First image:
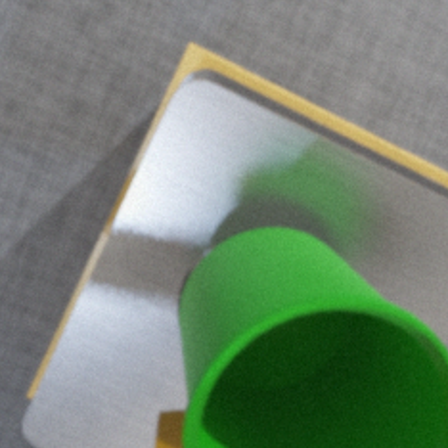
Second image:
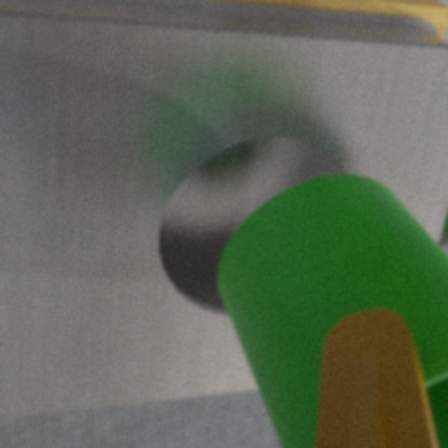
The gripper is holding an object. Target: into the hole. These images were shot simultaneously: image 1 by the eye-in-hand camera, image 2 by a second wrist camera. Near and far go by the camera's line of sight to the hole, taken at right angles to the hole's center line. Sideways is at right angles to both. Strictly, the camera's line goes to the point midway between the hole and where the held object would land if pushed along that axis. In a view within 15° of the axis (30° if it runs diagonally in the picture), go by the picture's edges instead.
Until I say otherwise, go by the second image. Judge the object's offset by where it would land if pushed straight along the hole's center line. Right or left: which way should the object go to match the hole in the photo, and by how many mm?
Left, 6 mm
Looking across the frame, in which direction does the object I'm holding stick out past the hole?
To the right.
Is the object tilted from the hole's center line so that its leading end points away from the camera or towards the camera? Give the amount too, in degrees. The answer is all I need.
towards, 10 degrees
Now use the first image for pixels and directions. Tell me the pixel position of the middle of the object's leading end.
(268, 312)
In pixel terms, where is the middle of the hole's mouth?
(266, 313)
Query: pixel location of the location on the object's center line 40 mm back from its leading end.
(321, 418)
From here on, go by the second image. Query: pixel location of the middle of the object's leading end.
(314, 255)
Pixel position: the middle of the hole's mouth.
(262, 232)
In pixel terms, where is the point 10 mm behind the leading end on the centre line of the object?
(338, 294)
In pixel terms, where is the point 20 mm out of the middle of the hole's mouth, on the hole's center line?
(299, 293)
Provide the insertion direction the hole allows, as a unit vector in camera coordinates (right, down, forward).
[-0.38, -0.52, 0.76]
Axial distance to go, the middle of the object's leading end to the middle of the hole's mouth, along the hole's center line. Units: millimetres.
12 mm
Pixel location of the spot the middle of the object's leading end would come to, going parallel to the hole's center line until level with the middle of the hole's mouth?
(290, 219)
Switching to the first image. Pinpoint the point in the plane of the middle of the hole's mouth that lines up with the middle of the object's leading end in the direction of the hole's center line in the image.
(267, 288)
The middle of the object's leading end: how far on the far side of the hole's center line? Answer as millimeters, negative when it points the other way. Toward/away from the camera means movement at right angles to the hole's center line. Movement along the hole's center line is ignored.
-6
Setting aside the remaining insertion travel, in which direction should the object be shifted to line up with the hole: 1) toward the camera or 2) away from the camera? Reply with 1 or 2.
2
